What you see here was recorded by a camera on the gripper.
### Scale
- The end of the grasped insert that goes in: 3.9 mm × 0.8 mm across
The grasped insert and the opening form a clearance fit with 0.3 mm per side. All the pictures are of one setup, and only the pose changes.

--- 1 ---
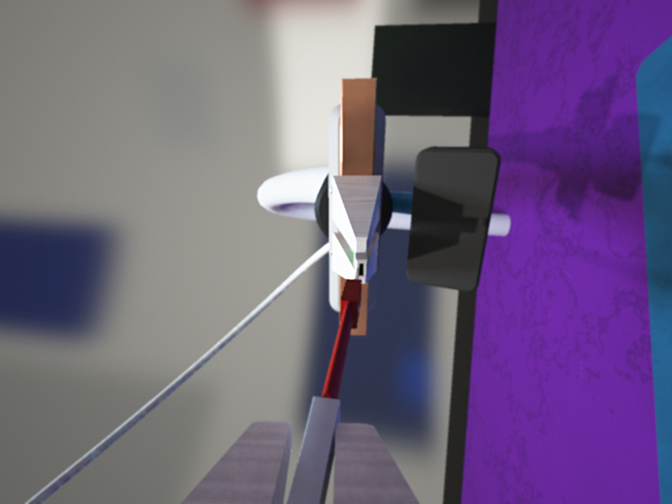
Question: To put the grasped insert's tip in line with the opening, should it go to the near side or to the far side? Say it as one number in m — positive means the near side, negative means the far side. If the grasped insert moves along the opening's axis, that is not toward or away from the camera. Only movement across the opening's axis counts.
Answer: -0.0014
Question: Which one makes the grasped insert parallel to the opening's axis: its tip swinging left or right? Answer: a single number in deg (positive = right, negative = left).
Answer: -7
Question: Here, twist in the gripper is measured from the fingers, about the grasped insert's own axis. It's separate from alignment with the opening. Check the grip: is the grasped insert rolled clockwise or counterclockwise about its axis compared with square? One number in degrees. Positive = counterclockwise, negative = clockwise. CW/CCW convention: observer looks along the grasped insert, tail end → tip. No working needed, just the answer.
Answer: 0
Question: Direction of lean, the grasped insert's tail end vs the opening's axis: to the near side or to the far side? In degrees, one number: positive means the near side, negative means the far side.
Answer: 1
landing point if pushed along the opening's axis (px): x=357, y=266
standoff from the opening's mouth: 0.0053 m

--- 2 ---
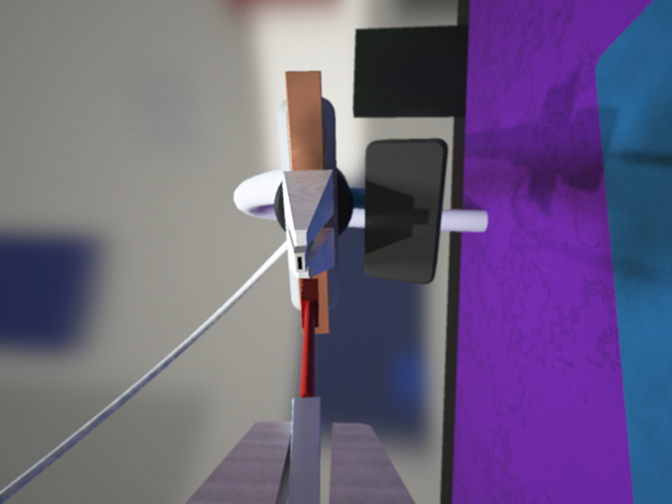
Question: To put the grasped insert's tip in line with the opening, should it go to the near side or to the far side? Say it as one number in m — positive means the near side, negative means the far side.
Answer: 0.0014
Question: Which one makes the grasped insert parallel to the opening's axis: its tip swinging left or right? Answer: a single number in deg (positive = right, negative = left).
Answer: 3
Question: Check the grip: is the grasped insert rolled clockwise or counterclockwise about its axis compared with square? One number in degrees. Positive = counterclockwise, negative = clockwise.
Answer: 0
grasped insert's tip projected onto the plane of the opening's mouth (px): x=311, y=269
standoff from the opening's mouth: 0.0028 m
